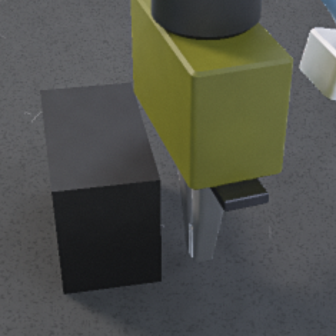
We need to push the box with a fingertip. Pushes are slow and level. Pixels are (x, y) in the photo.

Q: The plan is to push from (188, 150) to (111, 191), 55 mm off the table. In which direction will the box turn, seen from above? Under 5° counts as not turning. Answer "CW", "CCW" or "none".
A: CW
